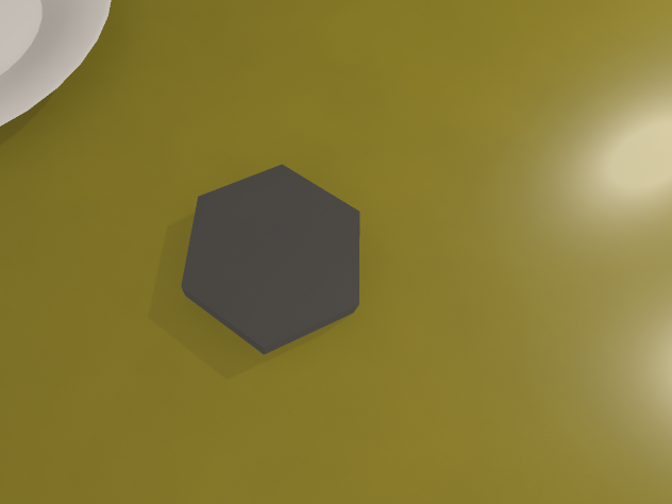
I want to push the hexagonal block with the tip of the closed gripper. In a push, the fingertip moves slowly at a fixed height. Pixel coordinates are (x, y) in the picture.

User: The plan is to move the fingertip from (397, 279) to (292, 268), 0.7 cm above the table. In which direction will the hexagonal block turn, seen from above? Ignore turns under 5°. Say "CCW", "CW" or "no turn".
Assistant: CW
